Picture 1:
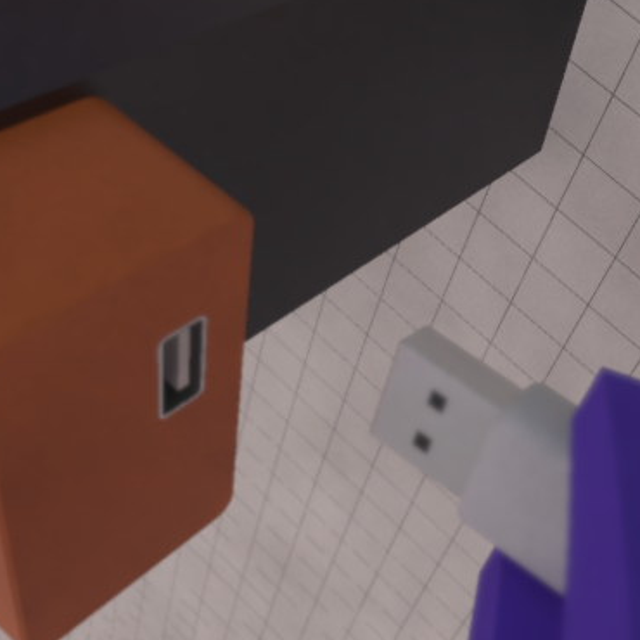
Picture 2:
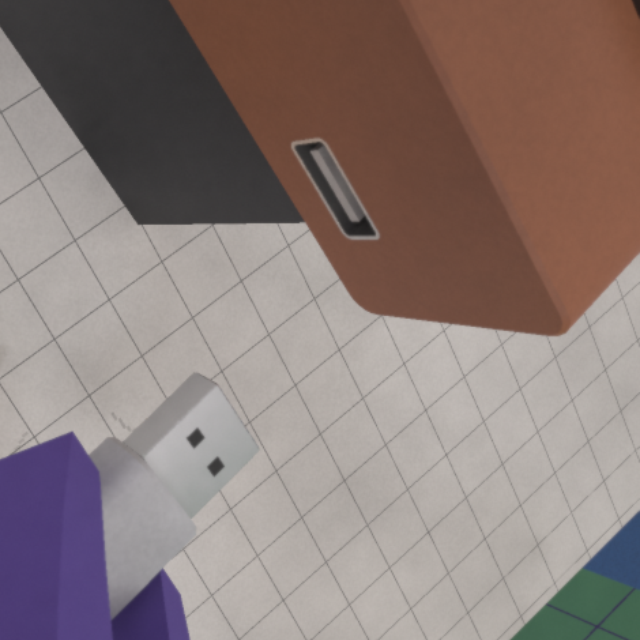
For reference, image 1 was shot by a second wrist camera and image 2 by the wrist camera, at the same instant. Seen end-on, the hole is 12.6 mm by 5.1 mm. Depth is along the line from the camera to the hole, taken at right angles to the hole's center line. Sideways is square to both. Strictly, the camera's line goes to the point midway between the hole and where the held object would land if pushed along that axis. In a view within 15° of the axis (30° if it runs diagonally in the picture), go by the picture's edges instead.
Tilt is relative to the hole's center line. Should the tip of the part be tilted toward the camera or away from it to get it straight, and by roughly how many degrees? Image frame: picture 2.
Away from the camera, 3°
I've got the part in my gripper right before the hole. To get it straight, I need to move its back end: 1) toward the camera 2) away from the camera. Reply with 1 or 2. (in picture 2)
1
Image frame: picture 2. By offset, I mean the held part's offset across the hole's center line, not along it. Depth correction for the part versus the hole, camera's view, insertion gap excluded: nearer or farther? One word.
nearer
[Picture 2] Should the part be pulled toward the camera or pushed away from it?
pulled
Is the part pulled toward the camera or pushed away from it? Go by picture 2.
pushed
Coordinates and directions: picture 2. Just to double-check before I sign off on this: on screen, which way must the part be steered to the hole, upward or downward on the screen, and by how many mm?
Upward, 9.4 mm
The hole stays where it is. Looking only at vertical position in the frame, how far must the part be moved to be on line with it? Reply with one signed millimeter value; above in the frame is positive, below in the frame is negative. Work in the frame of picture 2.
+9.4 mm
